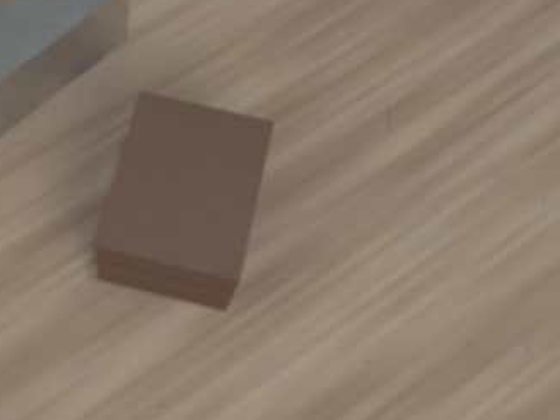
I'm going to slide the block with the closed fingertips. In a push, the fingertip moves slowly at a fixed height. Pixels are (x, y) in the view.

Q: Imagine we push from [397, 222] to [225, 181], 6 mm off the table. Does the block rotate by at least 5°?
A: Yes.
